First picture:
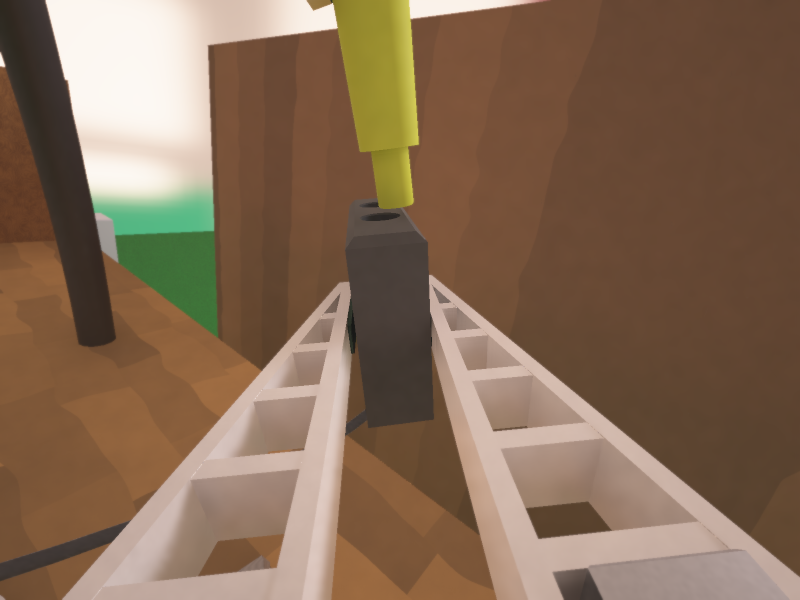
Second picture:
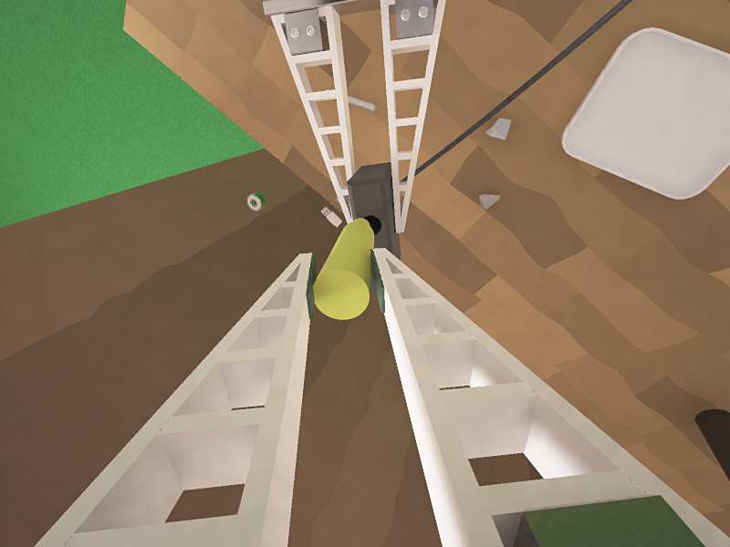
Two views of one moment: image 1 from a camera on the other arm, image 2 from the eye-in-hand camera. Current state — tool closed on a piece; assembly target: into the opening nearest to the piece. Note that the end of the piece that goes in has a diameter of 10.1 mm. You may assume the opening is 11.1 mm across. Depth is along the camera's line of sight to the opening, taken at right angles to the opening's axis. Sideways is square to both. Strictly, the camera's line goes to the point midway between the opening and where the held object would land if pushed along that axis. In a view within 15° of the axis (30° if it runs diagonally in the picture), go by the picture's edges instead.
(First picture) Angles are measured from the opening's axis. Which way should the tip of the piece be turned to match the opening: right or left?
Left
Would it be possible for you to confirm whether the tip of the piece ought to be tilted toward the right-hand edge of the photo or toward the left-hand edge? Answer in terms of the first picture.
It ought to be tilted toward the left-hand edge.
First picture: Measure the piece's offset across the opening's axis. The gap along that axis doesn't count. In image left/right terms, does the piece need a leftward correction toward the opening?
Yes
